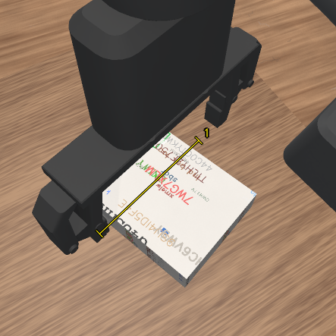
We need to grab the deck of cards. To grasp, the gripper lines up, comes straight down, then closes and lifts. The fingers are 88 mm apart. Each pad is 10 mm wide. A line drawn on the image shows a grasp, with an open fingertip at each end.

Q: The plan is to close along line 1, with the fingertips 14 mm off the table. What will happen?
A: It's held firmly, and lifts cleanly.
